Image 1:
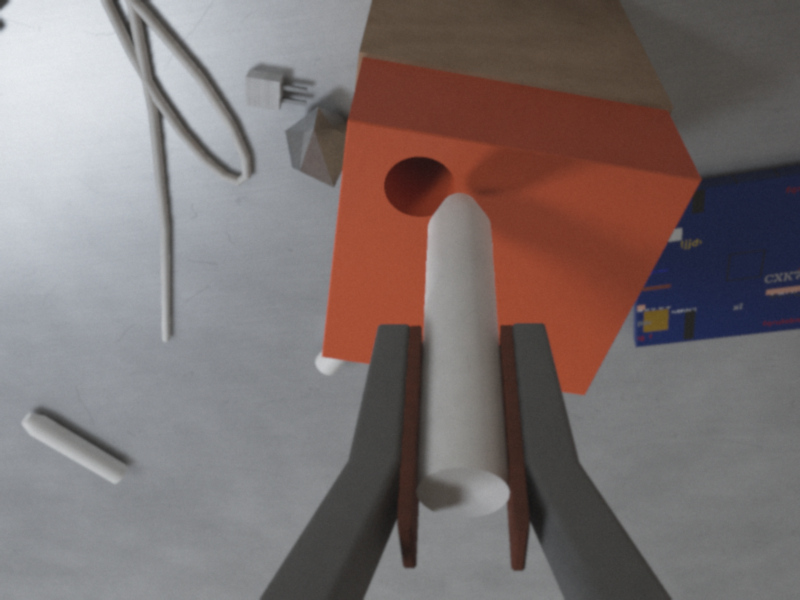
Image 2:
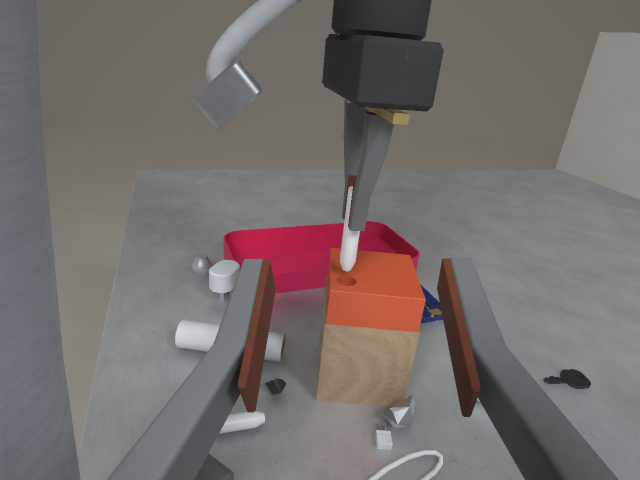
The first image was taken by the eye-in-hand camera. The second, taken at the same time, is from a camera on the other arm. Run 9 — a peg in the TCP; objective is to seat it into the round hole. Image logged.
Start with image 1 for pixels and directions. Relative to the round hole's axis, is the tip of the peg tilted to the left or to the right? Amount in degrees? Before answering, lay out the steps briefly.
Tip at (459, 207)
50 mm back along its center line: (461, 396)
If it were straight, that would be at (461, 396)
The difference has a component of 0.0 px to the right
At about 6.52 px/mm, that's 0.0 / 6.52 = 0.0 mm
Its rear end leans asin(0.0 / 50) = 0° that way
Answer: 0°
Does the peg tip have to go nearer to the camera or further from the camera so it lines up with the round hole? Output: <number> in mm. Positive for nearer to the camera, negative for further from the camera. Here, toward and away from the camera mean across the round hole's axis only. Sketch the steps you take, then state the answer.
Image 1: tip at (459, 207), round hole at (419, 187)
Image 2: tip at (346, 269), round hole at (346, 280)
Let g be the gap along the axis, d the offset away from image 1's camera, and s the offset to the right in image 1
s ≈ 8.5 mm
In image 1 it looks 3.6 mm out along the axis: 0.55 g + 0.83 d - 0.04 s = 3.6
In image 2 it looks 9.2 mm out along the axis: 0.87 g + 0.13 d + 0.48 s = 9.2
Solving: g = 5.7 mm, d = 0.9 mm
Answer: 0.9
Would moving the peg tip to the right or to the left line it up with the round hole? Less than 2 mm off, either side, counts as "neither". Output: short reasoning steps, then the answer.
Tip at (459, 207), round hole at (419, 187)
Gap along the axis ≈ 5.8 mm
Pushed straight in, it lands at (459, 191)
Its miss has a component of 39.6 px to the right
Scale that way ≈ 4.67 px/mm
Offset = 39.6 / 4.67 = 8.5 mm
Answer: Left
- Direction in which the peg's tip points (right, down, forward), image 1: [0.05, -0.68, 0.73]
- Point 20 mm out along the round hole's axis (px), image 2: (349, 258)
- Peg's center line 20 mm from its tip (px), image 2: (349, 246)
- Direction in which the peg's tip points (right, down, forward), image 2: [-0.09, 0.90, 0.42]
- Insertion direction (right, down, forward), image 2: [-0.09, 0.90, 0.42]
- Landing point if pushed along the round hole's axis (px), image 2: (345, 275)
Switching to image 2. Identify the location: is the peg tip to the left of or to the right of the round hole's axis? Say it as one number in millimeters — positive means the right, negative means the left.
-1.4
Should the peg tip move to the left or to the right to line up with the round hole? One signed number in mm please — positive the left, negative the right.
-1.4
